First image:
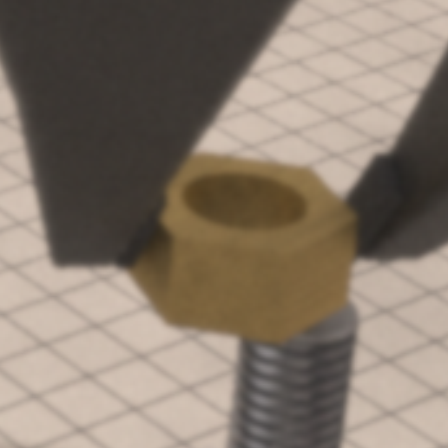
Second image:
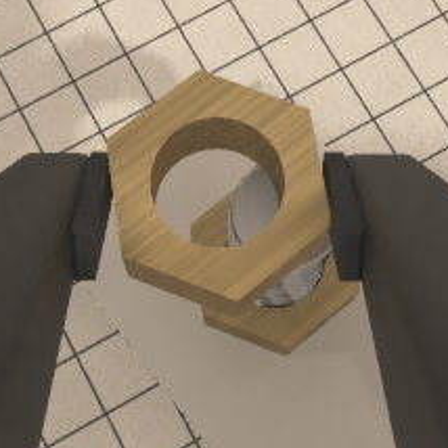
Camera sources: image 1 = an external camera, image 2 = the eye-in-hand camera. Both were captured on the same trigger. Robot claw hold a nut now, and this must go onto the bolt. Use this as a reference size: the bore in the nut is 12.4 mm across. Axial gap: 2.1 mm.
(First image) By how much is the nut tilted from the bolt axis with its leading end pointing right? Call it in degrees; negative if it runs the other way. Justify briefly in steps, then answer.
Leading end at [234, 289]
10 mm back along its center line: [244, 202]
If it were straight, that would be at [244, 203]
The difference has a component of 0.3 px left
At about 10.37 px/mm, that's 0.3 / 10.37 = 0.0 mm
Its upper end leans asin(0.0 / 10) = 0° that way
So: 0
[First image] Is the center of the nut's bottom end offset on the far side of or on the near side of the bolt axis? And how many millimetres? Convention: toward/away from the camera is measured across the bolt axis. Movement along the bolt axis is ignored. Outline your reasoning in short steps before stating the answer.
The first image: leading end at [234, 289], bolt at [301, 306]
The second image: leading end at [216, 208], bolt at [286, 213]
Let g be the gap along the axis, d the offset away from the first image's camera, and s the offset to the right in the first image
s ≈ -6.7 mm
In the first image it looks 0.7 mm out along the axis: 0.86 g + 0.51 d + 0.01 s = 0.7
In the second image it looks -1.4 mm out along the axis: 0.22 g + 0.97 d - 0.03 s = -1.4
Solving: g = 2.2 mm, d = -2.1 mm
So: near side, 2.1 mm
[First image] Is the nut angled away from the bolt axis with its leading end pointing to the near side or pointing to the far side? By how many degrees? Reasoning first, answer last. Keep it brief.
Leading end at [234, 289]
10 mm back along its center line: [244, 202]
If it were straight, that would be at [244, 203]
The difference has a component of 1.1 px to the far side
At about 4.82 px/mm, that's 1.1 / 4.82 = 0.2 mm
Its upper end leans asin(0.2 / 10) = 1° that way, so its leading end points to the near side
So: near side, 1°
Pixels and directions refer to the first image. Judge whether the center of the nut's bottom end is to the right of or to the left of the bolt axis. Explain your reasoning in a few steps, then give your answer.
Leading end at [234, 289], bolt at [301, 306]
Gap along the axis ≈ 2.1 mm
Pushed straight on, it lands at [232, 307]
Its miss has a component of 68.6 px left
Scale that way ≈ 10.19 px/mm
Offset = 68.6 / 10.19 = 6.7 mm
So: left
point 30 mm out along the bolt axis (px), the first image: [335, 40]
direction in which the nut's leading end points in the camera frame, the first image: [-0.01, 0.91, 0.41]
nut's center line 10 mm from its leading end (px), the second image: [217, 181]
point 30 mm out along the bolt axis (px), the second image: [309, 128]
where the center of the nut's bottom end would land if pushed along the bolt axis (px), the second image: [216, 212]
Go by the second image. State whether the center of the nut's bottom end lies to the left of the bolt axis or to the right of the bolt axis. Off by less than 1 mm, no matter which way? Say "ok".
left
